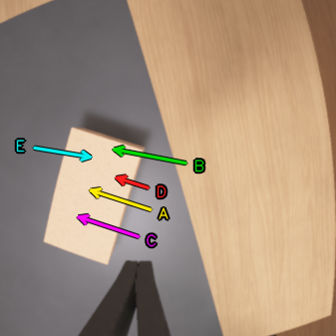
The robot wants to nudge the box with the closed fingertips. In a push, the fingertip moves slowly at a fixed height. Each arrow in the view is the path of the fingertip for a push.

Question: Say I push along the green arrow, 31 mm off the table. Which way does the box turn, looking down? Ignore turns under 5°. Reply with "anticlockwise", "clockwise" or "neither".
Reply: anticlockwise
